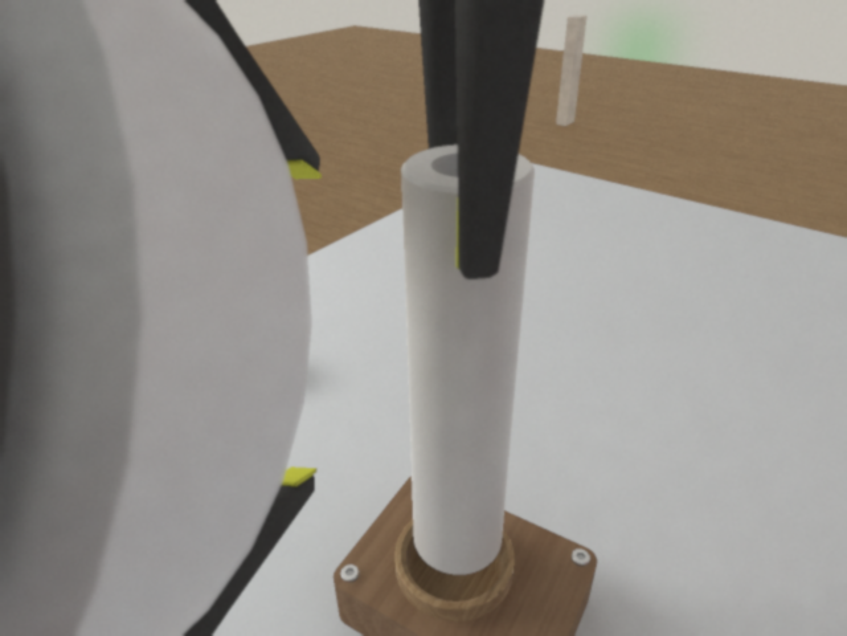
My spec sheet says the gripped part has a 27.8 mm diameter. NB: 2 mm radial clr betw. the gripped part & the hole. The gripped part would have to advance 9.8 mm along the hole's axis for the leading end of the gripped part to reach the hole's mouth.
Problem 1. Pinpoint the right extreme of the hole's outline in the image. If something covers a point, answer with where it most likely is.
(503, 555)
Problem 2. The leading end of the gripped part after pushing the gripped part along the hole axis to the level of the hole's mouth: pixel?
(457, 554)
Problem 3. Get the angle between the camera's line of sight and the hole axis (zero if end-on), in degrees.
35.3
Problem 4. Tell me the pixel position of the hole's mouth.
(454, 552)
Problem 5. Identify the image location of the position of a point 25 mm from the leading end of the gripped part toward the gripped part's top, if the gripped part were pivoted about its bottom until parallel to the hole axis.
(459, 481)
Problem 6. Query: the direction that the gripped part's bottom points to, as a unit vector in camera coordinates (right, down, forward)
[0.01, 0.83, 0.55]
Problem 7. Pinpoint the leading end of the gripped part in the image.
(457, 535)
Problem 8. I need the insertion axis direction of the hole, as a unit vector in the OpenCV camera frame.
[0.01, 0.83, 0.56]
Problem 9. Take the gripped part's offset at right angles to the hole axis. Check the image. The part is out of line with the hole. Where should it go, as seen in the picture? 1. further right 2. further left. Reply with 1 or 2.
2
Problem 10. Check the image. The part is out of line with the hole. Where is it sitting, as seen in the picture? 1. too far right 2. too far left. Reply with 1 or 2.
1
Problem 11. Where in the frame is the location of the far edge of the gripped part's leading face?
(458, 500)
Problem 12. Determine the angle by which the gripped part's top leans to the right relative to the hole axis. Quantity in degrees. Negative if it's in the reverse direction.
0.0
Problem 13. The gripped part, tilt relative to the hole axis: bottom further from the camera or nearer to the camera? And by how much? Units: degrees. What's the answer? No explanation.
0.3° nearer
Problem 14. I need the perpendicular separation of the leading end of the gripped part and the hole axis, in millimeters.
1.0
